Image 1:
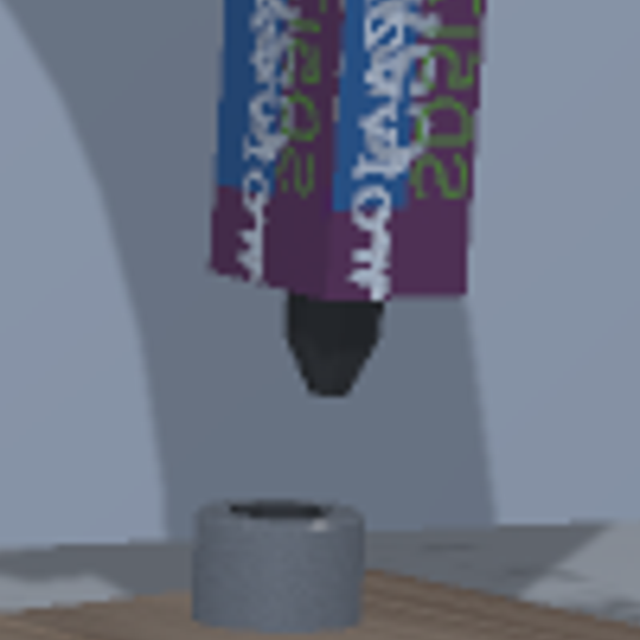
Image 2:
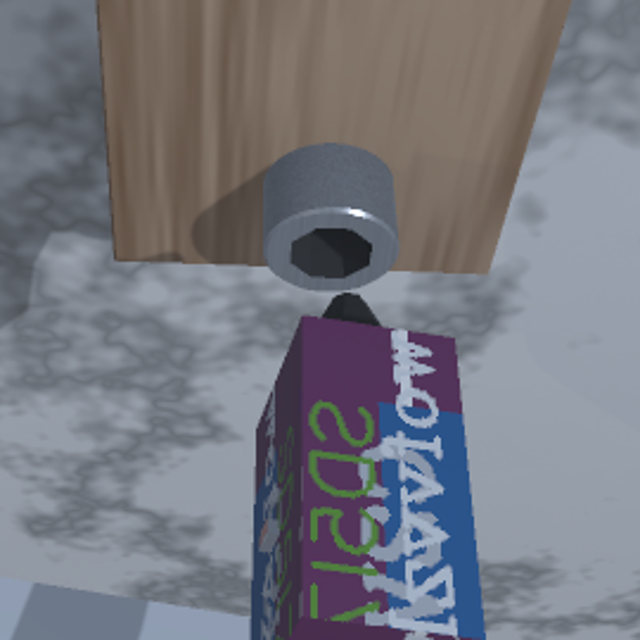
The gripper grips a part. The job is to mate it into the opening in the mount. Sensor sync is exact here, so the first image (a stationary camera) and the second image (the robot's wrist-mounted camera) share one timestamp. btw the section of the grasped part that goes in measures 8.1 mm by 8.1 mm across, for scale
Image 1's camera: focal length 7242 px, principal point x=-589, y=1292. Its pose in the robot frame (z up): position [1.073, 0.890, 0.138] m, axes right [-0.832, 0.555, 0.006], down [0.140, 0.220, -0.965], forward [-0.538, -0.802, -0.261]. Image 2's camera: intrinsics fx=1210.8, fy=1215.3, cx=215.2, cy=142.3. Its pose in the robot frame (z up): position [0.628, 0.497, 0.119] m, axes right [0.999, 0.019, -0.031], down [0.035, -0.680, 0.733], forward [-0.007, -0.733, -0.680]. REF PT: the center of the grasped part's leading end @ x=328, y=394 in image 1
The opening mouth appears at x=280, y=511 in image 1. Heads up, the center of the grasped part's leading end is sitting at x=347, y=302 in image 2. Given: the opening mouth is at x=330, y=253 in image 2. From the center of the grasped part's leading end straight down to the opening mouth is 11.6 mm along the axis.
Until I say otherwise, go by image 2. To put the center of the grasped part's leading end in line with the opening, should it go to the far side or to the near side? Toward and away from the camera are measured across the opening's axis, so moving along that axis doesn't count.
Far side
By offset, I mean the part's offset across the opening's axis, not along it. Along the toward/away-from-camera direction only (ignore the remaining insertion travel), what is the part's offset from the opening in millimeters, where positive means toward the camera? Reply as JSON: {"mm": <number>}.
{"mm": 7}
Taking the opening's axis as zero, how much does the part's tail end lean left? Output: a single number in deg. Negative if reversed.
+1
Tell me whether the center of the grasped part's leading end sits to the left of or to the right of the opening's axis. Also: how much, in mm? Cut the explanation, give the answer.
Right, 2 mm
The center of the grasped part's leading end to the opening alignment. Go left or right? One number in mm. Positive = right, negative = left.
-2
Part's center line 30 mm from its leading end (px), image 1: x=350, y=58
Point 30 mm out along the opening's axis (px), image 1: x=292, y=181
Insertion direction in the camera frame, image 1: [-0.01, 0.97, 0.26]
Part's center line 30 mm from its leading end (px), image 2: x=356, y=586
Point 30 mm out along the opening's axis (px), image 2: x=341, y=499
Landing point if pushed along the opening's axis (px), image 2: x=343, y=215
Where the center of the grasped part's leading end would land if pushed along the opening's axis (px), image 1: x=323, y=521
